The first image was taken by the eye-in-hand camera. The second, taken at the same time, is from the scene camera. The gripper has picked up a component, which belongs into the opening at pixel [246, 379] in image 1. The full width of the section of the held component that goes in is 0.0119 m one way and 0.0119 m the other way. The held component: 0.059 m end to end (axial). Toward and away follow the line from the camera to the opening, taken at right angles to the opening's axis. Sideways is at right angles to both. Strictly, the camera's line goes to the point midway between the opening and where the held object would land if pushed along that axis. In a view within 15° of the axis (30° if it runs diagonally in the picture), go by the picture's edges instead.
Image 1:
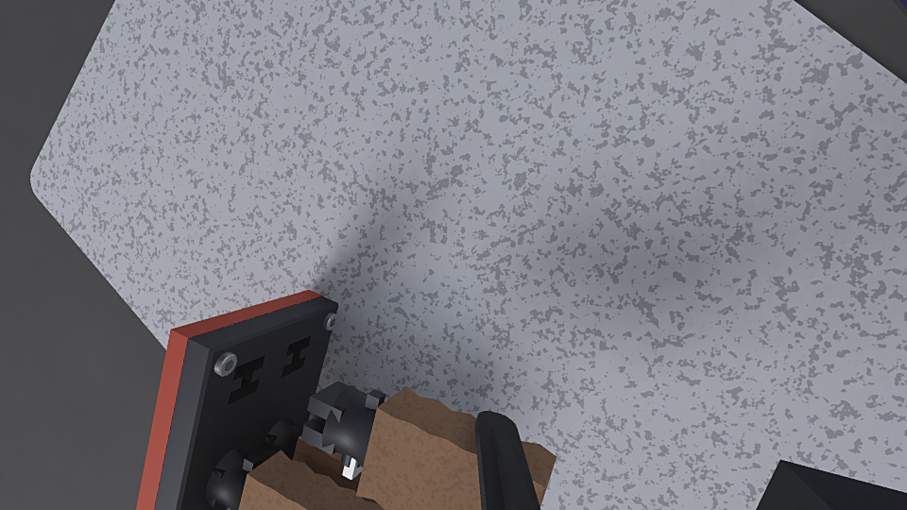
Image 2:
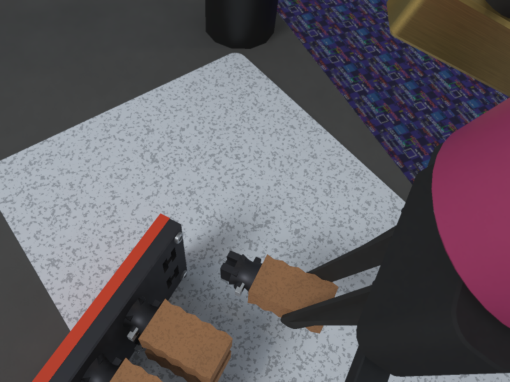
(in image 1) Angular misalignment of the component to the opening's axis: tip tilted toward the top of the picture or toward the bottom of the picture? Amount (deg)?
1.1° down

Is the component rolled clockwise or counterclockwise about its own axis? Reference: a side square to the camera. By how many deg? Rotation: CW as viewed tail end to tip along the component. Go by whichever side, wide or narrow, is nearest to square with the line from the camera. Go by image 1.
33.8° counterclockwise

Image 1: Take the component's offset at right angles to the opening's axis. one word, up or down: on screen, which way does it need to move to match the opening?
down

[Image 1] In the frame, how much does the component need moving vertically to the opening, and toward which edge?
2 mm, toward the bottom edge

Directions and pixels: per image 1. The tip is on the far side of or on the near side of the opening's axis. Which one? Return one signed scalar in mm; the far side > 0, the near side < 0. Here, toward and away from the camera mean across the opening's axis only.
-13

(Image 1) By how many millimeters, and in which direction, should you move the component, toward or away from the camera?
13 mm away from the camera

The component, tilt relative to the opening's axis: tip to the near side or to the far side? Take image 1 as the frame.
Far side

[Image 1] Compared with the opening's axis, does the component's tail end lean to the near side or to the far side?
Near side
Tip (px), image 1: (319, 408)
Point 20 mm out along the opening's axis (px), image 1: (302, 408)
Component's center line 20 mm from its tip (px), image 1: (385, 440)
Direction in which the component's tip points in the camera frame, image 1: [-0.90, -0.30, 0.33]
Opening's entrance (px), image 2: (169, 260)
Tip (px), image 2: (225, 264)
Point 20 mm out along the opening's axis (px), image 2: (200, 276)
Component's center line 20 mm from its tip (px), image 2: (259, 279)
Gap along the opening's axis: 30 mm
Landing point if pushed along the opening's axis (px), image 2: (177, 239)
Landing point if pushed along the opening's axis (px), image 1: (228, 362)

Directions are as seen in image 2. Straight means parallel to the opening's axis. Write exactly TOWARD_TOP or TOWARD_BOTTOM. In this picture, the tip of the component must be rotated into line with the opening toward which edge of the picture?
TOWARD_TOP

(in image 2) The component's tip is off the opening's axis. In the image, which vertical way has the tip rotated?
Down
